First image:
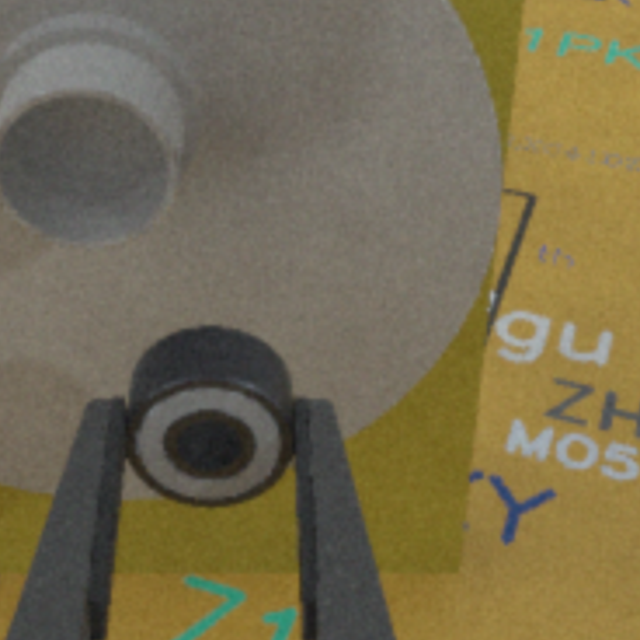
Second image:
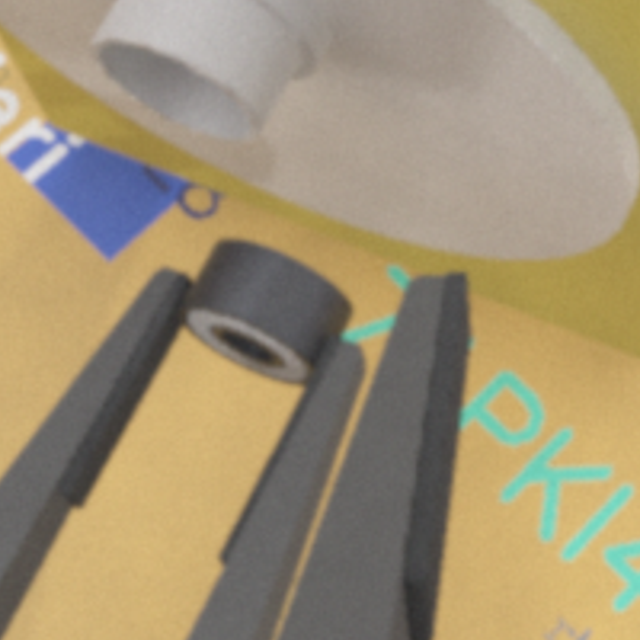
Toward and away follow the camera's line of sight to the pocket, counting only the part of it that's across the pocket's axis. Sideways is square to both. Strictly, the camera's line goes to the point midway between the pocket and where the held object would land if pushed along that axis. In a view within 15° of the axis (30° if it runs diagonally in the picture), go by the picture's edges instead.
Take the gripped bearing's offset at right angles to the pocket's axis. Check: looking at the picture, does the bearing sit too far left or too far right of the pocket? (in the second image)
Too far right

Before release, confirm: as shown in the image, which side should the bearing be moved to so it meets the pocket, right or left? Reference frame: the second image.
Left

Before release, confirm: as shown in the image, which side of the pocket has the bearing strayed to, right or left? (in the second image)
Right

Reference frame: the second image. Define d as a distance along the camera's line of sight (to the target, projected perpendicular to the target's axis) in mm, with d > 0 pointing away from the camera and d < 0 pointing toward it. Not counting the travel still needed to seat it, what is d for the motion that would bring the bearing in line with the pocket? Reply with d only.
-19

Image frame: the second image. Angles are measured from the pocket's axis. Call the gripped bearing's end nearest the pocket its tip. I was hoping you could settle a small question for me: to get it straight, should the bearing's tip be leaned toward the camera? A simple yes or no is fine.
Yes

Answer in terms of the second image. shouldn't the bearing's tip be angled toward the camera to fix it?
yes
